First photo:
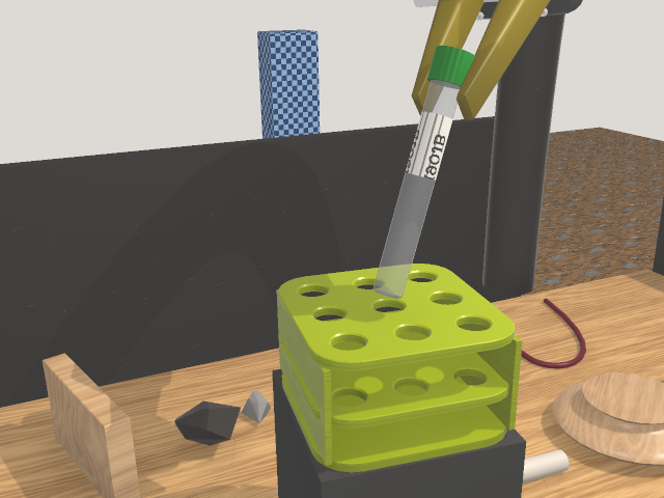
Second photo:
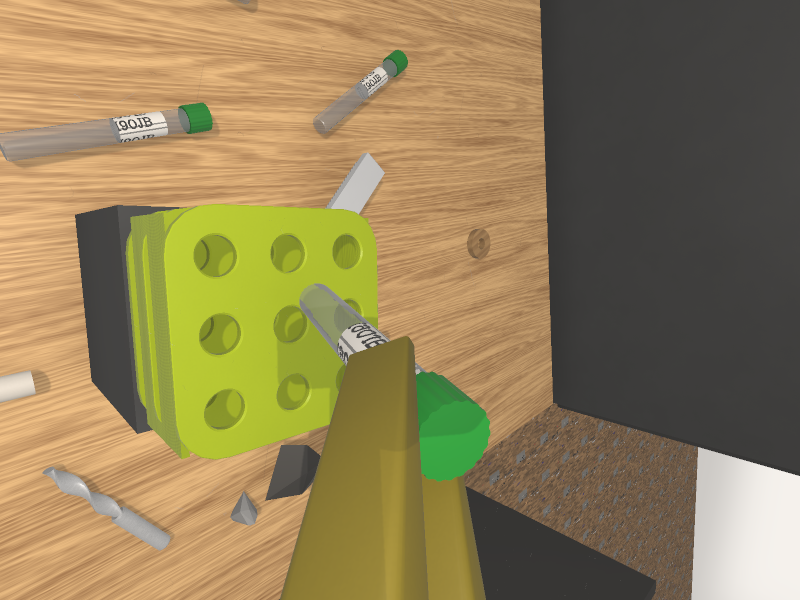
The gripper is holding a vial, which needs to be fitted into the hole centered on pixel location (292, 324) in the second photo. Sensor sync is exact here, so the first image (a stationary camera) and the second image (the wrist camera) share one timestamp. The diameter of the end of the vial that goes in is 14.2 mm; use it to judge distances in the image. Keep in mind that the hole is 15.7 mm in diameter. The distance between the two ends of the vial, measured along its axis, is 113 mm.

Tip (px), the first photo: [387, 293]
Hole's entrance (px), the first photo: [388, 305]
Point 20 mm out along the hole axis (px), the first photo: [389, 267]
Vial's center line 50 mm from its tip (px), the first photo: [416, 189]
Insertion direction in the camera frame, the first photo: [0.01, 0.94, 0.35]
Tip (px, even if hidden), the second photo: [316, 299]
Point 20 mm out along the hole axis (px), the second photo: [317, 331]
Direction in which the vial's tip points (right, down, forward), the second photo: [-0.40, -0.25, 0.88]
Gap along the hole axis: 11.4 mm
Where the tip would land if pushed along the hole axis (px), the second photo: [301, 297]
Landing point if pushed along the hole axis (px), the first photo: [387, 316]
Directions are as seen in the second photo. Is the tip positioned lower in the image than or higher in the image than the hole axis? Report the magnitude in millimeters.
Higher, 12.3 mm
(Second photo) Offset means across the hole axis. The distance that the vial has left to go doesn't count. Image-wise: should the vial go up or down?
Down
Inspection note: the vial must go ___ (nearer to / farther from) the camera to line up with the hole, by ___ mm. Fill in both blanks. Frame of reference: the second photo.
Nearer to, 1.5 mm
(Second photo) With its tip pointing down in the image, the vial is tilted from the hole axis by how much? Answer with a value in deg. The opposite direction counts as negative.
-13
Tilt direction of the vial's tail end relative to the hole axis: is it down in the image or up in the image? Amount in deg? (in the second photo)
Down, 13°
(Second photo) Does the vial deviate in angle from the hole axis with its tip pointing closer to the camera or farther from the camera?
Farther
